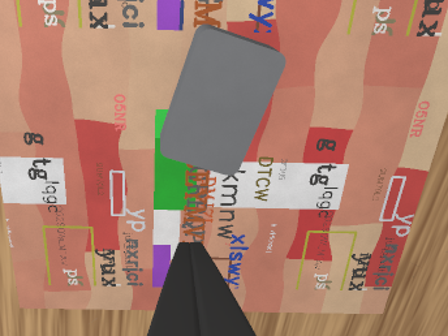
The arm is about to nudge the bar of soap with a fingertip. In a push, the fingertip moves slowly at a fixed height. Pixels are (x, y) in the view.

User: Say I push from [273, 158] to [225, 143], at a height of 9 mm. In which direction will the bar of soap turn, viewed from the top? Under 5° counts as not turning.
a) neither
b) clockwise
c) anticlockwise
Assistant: b
